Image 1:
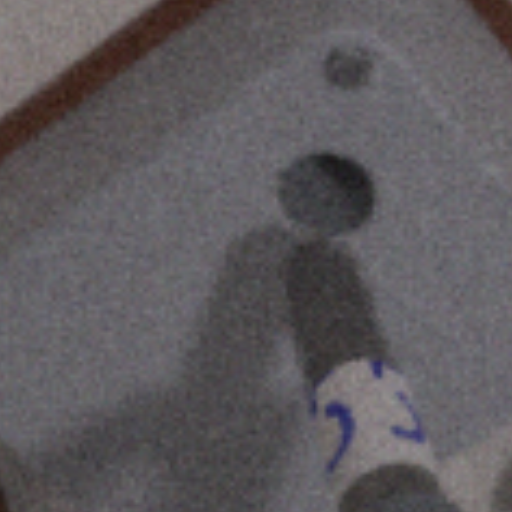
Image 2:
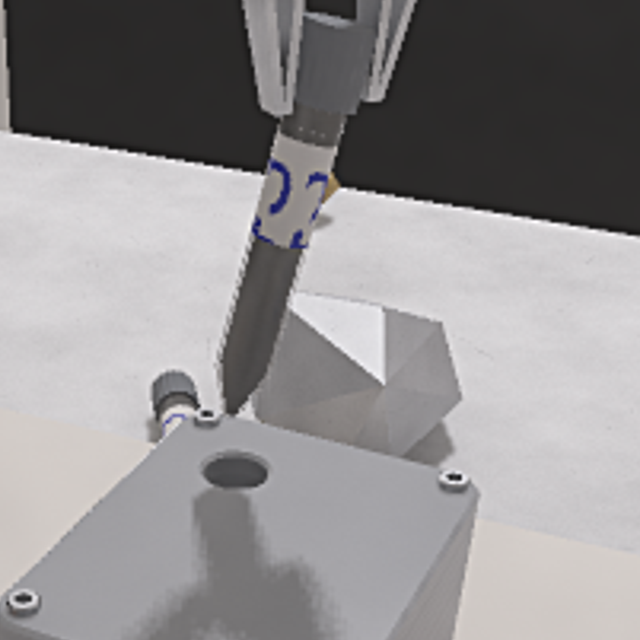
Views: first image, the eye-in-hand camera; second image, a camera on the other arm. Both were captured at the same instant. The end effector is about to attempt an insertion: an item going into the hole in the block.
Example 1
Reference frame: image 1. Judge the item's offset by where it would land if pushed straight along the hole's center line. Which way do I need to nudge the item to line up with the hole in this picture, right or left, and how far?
Right, 1.5 mm
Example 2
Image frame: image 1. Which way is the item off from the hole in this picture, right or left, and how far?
Left, 1.5 mm
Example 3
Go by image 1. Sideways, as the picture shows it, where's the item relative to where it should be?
Too far left
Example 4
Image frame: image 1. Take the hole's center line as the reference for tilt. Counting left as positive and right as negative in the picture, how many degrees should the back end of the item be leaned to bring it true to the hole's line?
13°
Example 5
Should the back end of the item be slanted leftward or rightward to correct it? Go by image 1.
It should be slanted leftward.
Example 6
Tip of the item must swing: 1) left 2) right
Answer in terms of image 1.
2
